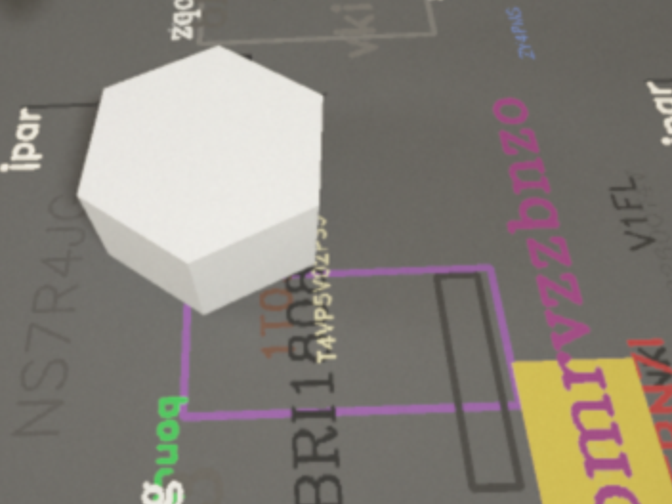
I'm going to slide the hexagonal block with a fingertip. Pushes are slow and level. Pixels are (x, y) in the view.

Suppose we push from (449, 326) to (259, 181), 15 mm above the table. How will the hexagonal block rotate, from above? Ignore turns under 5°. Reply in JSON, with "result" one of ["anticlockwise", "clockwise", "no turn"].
{"result": "anticlockwise"}
